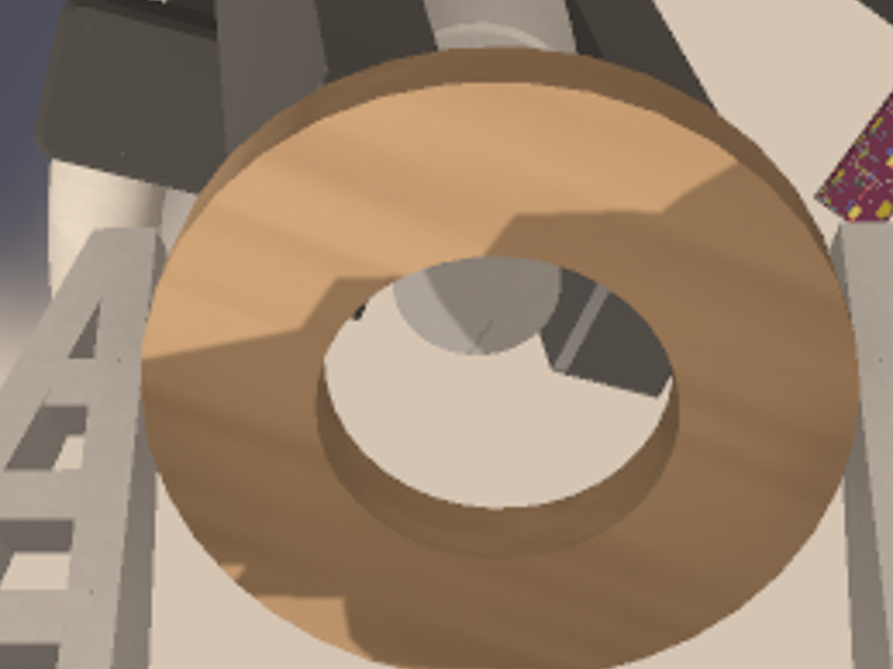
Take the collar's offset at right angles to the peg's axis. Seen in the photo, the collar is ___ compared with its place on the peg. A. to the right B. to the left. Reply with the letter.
A
